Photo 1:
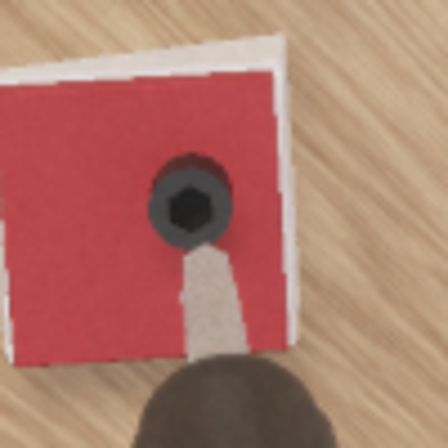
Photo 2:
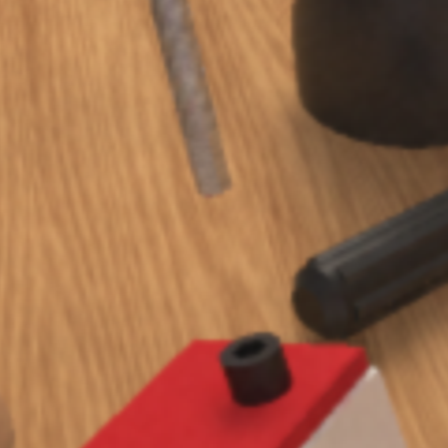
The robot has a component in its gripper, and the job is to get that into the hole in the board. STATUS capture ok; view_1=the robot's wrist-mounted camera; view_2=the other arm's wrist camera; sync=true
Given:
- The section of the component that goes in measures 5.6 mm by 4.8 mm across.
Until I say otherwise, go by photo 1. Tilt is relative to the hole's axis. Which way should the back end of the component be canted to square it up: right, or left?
It should be canted left.
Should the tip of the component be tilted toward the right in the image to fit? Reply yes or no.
yes
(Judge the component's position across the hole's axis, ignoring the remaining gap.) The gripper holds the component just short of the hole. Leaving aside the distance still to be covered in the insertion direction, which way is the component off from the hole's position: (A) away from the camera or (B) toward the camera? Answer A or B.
B
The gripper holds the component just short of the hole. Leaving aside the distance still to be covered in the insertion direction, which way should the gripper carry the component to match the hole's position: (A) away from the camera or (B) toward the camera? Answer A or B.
A
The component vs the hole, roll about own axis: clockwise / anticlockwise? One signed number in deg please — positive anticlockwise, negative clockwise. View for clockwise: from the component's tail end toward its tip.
-2
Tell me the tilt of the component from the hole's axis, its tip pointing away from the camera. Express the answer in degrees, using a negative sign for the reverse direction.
3
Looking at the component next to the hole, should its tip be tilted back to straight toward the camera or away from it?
Its tip should be tilted back toward the camera.
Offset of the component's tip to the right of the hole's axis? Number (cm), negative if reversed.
0.22
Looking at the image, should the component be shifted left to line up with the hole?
Yes
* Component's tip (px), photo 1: (205, 268)
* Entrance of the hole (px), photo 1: (190, 209)
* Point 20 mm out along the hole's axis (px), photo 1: (185, 260)
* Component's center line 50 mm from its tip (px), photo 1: (229, 437)
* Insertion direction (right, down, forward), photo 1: [-0.05, -0.20, 0.98]
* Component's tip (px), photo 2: (215, 191)
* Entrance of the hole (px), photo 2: (249, 349)
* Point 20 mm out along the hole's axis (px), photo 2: (212, 239)
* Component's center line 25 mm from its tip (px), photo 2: (176, 33)
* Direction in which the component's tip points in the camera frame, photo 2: [0.19, 0.87, 0.46]
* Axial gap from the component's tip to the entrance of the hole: 2.76 cm
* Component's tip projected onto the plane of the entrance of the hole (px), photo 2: (266, 345)
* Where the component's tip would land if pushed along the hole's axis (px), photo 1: (209, 197)
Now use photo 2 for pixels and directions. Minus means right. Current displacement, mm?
-2.8 mm
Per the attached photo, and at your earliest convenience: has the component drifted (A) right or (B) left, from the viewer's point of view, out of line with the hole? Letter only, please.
A
